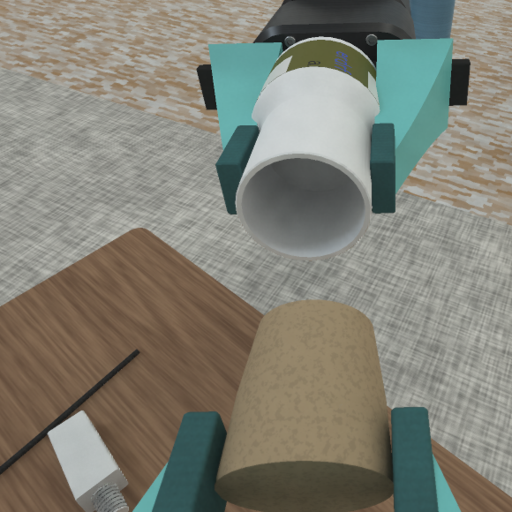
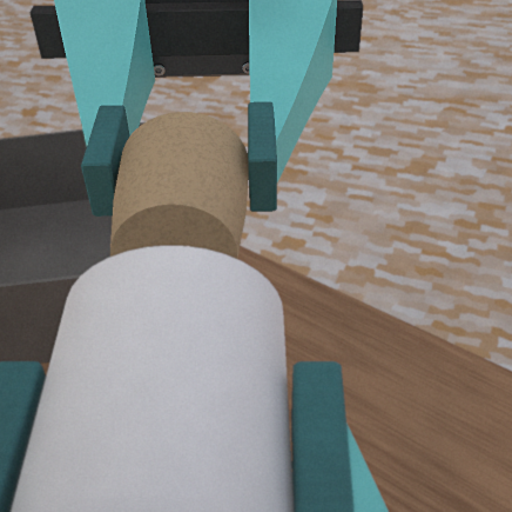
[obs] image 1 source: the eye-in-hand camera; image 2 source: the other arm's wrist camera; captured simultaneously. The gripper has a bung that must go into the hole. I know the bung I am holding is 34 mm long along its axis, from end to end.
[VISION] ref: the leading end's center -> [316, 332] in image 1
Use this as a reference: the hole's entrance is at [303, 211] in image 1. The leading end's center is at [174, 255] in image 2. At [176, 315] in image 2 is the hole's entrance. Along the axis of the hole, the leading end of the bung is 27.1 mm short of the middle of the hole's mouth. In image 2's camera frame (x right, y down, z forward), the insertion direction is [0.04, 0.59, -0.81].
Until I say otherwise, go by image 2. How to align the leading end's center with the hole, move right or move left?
Right
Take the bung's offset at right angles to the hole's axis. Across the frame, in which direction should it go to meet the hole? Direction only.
right
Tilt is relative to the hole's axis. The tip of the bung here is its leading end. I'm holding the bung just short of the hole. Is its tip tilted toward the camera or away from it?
Toward the camera.
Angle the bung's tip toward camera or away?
away
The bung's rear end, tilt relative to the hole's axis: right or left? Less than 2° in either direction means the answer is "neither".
neither
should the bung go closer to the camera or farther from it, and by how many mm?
closer to the camera, 17.5 mm
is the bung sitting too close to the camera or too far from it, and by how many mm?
too far from the camera, 17.5 mm
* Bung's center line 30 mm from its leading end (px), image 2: [184, 176]
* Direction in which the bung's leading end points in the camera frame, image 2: [0.05, 0.46, -0.89]
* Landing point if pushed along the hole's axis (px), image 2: [161, 370]
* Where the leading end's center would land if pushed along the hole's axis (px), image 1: [325, 257]
